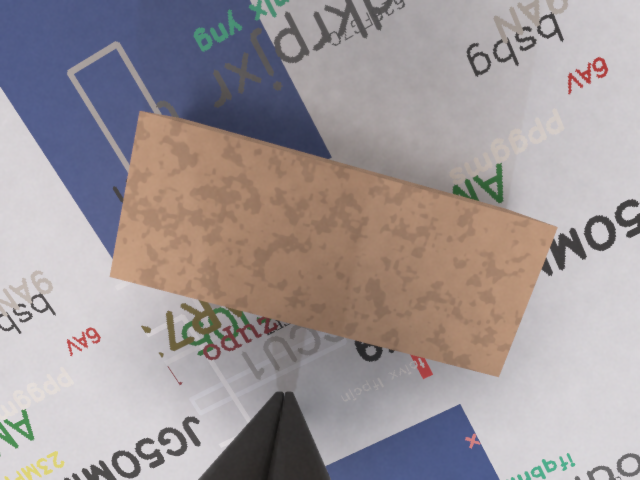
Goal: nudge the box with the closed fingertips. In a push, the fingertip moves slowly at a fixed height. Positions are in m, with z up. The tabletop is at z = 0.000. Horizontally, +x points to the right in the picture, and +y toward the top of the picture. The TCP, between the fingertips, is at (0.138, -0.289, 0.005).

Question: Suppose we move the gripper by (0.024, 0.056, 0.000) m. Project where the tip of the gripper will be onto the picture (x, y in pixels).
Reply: (369, 229)

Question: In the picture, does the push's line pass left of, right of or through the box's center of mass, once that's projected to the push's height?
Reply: Right of it

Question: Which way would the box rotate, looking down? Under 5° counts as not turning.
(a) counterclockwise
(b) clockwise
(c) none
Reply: a
